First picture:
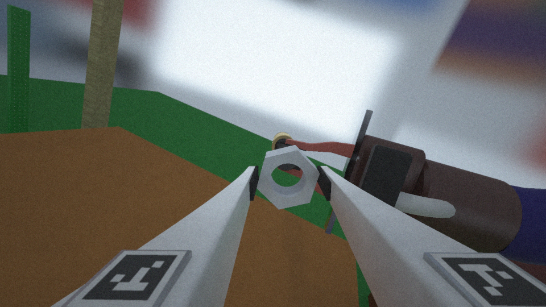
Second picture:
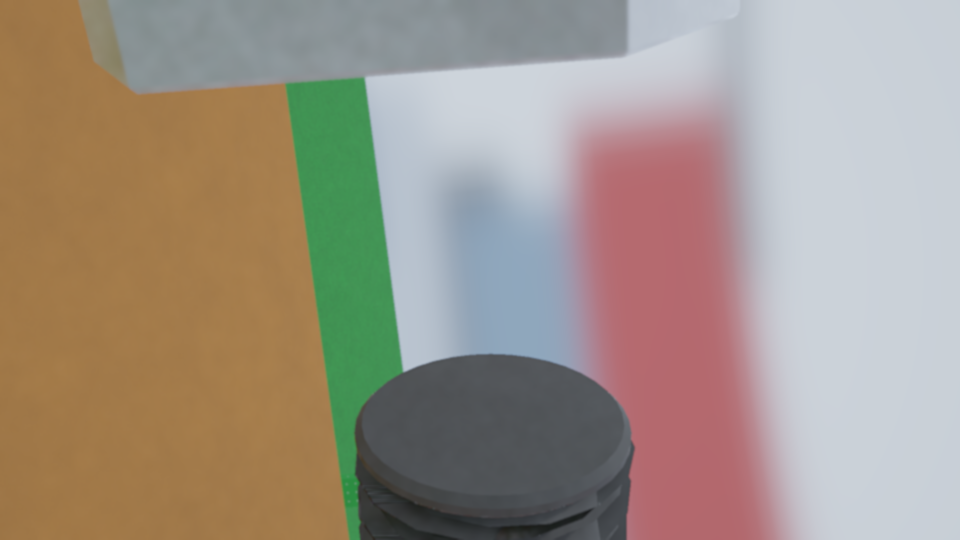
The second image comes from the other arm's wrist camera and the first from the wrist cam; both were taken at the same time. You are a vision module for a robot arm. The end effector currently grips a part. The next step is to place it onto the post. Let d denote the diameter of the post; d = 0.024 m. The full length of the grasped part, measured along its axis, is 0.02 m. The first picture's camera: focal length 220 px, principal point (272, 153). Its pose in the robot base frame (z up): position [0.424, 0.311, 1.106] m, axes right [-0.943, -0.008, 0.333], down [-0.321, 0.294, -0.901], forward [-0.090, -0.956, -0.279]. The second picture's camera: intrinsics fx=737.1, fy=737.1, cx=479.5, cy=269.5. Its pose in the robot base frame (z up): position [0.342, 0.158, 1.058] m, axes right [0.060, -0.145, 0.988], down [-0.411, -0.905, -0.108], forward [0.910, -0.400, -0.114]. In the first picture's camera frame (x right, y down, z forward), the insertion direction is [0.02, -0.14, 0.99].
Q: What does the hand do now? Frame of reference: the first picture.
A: Swing the part's rear end 4 degrees toward the top of the picture, pivoting on its leading end. Shift the part 1 mm to the right and 6 mm toward the top of the picture. Then guide it straight on.
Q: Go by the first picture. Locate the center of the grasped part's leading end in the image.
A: (286, 171)
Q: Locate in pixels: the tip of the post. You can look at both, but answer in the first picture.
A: (286, 158)
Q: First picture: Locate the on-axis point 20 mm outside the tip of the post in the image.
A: (287, 162)
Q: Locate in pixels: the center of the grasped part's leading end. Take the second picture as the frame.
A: (413, 41)
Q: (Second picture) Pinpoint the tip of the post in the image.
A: (492, 412)
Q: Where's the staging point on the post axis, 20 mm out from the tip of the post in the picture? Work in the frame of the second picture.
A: (494, 179)
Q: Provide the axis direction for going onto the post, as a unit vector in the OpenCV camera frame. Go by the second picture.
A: [0.00, 0.94, 0.35]
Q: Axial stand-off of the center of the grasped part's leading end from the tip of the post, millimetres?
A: 30 mm
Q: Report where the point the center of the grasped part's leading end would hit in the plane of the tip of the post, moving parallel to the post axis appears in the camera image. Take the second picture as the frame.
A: (424, 418)
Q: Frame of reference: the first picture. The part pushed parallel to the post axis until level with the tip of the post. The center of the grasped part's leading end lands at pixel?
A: (285, 164)
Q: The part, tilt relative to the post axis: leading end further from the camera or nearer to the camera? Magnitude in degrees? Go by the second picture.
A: Further, 1 degree
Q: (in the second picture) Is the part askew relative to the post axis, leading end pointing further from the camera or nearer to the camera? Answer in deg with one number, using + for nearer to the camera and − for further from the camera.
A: -1
